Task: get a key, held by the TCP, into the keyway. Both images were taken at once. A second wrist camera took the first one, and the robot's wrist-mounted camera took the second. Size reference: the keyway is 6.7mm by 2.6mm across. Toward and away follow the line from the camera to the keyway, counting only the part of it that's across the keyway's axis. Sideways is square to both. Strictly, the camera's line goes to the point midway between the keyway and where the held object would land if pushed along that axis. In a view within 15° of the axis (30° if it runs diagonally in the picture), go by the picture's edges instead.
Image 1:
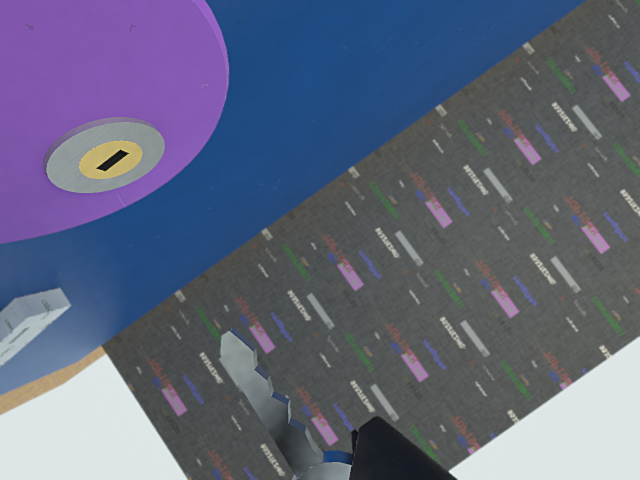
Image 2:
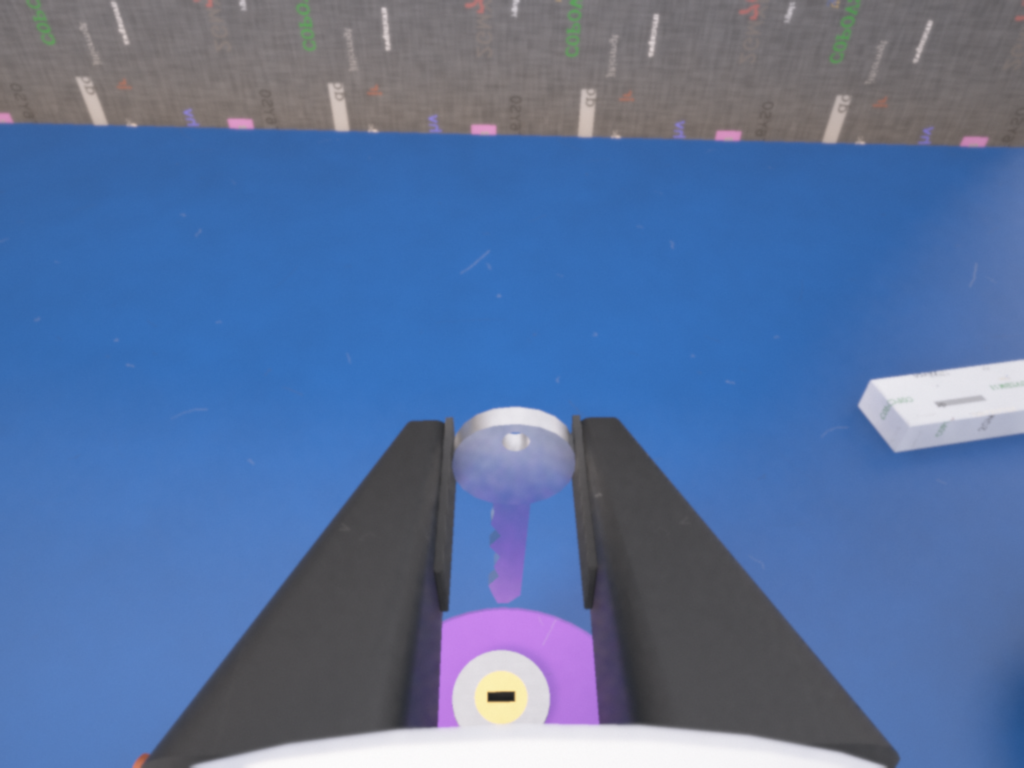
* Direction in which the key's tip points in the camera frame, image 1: [-0.55, -0.83, 0.05]
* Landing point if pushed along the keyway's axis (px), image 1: (111, 160)
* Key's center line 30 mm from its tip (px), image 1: (306, 458)
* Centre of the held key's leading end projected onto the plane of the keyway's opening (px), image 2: (501, 697)
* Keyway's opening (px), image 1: (112, 160)
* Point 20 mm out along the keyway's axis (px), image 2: (501, 656)
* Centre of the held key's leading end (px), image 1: (227, 331)
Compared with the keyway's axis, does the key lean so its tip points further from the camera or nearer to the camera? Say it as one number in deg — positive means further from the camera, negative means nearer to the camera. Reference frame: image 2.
0
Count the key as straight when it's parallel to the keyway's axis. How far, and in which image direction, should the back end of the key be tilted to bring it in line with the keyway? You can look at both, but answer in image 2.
2° to the left
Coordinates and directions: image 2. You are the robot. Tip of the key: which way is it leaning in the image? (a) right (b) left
b
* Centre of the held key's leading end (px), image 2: (502, 597)
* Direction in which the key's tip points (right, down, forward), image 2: [-0.05, 0.73, 0.68]
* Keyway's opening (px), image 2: (501, 696)
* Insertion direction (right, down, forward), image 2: [-0.01, 0.73, 0.68]
